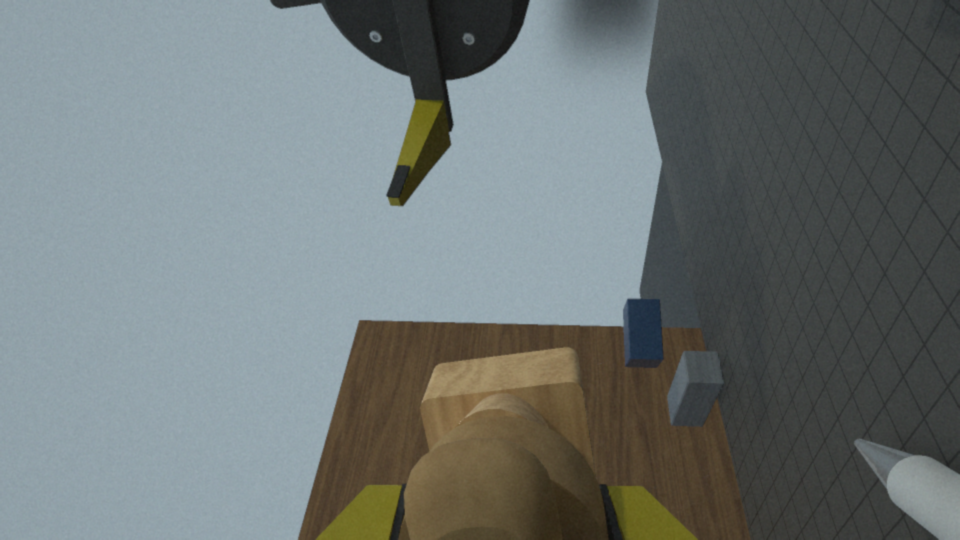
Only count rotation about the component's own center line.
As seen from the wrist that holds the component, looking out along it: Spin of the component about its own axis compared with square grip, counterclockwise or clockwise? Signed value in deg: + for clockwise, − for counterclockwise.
-9.9
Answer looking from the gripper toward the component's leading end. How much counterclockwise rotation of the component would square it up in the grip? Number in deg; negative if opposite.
-9.9
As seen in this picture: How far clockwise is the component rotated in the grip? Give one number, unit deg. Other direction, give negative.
-9.9
